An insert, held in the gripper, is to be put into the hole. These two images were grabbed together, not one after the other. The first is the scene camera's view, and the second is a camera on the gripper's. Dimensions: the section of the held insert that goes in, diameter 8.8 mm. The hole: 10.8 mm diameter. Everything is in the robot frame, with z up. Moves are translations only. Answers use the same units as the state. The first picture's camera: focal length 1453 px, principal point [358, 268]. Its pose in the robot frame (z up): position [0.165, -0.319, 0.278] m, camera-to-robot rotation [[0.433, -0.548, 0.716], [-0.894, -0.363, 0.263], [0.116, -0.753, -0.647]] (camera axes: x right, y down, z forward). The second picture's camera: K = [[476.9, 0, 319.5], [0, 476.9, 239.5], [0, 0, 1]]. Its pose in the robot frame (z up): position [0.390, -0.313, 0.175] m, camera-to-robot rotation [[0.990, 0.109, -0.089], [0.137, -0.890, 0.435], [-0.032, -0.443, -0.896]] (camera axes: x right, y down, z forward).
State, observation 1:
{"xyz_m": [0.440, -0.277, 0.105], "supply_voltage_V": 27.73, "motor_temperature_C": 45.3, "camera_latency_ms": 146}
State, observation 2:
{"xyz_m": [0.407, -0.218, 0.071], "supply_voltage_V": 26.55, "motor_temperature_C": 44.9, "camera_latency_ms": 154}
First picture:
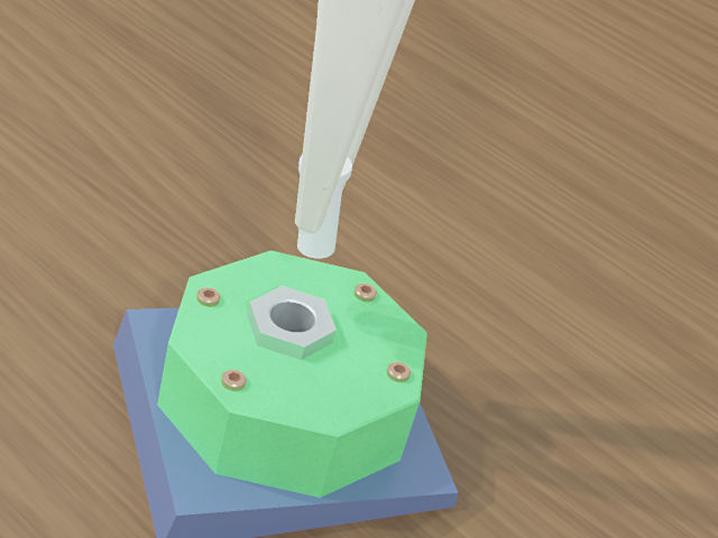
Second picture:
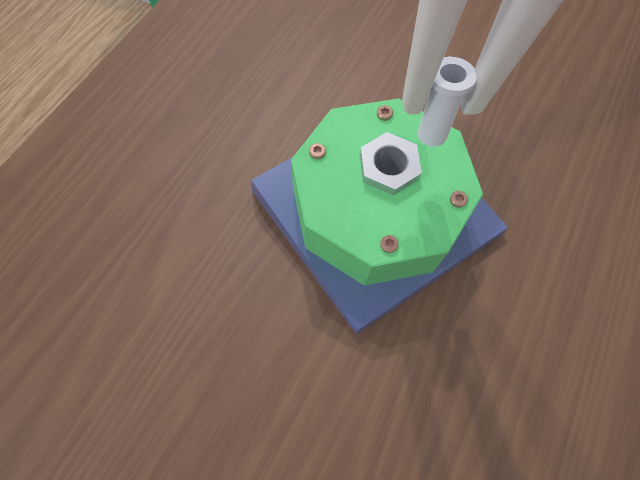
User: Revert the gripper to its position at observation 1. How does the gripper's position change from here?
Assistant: [0.033, -0.059, 0.034]
